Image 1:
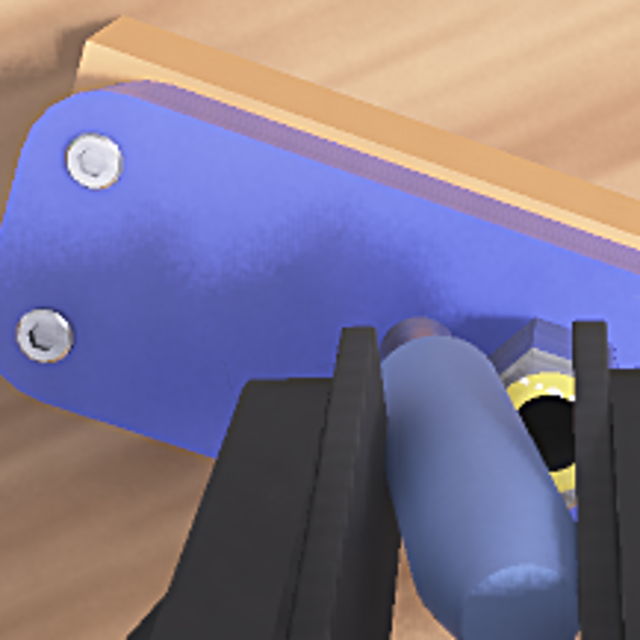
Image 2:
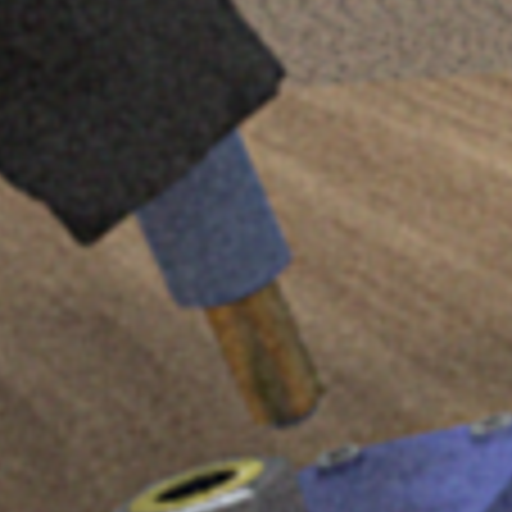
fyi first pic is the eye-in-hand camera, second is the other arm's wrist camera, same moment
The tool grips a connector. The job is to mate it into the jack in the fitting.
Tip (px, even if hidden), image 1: [417, 351]
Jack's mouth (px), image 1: [549, 433]
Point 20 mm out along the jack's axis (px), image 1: [545, 523]
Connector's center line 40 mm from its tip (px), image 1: [508, 586]
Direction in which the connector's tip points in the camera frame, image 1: [-0.24, -0.30, 0.92]
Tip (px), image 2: [293, 414]
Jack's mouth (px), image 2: [196, 486]
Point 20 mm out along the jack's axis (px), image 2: [97, 198]
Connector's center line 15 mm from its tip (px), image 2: [210, 225]
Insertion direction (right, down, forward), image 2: [0.26, 0.93, 0.25]
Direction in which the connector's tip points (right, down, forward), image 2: [0.29, 0.85, 0.44]
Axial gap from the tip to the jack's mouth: 1 mm
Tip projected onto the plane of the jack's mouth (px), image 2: [297, 425]
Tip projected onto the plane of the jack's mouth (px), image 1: [418, 348]

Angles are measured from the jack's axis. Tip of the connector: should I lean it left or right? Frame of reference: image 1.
Right.

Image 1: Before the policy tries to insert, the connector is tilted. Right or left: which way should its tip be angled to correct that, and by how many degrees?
Right, 11 degrees

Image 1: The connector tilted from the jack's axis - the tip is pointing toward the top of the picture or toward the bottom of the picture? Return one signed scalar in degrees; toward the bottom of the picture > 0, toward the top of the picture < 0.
-4

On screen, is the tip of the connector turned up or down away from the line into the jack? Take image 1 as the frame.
up

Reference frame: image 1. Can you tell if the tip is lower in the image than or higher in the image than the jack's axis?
Higher

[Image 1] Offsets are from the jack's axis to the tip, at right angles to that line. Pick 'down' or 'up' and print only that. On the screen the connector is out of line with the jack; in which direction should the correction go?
down

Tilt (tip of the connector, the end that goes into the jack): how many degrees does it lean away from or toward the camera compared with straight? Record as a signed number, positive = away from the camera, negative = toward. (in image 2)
11°
